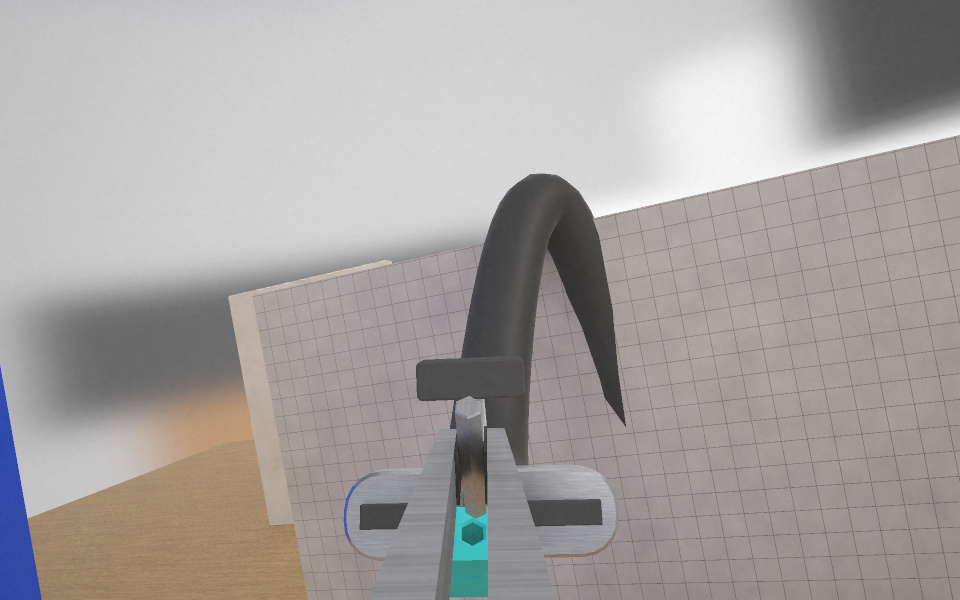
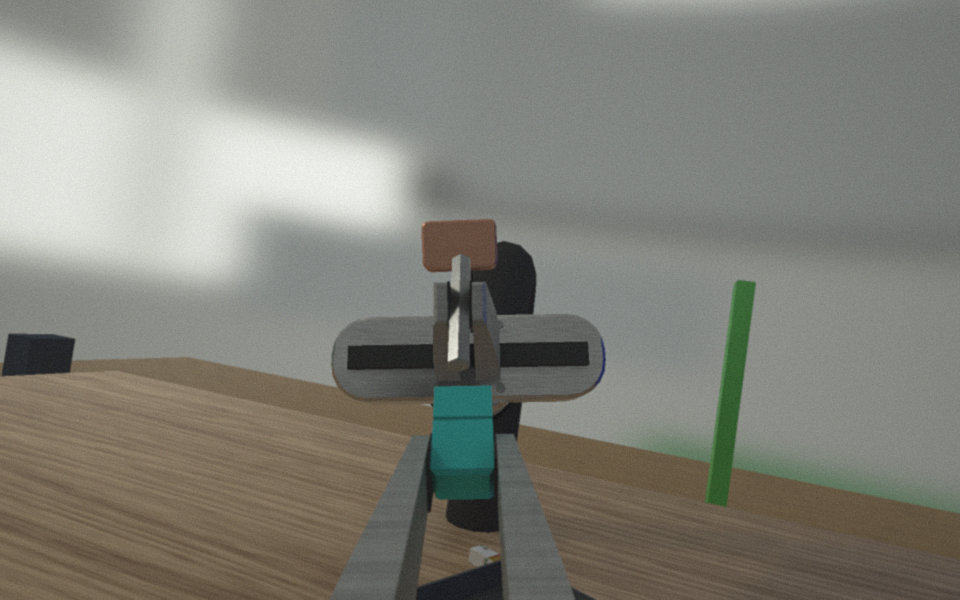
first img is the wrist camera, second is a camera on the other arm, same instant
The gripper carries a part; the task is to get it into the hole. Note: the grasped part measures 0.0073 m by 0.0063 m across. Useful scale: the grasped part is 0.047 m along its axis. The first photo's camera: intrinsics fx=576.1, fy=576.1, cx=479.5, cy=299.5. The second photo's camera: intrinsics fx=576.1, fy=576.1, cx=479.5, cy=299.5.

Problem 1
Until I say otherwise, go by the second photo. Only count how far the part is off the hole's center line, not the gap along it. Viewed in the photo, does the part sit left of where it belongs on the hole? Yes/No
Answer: Yes
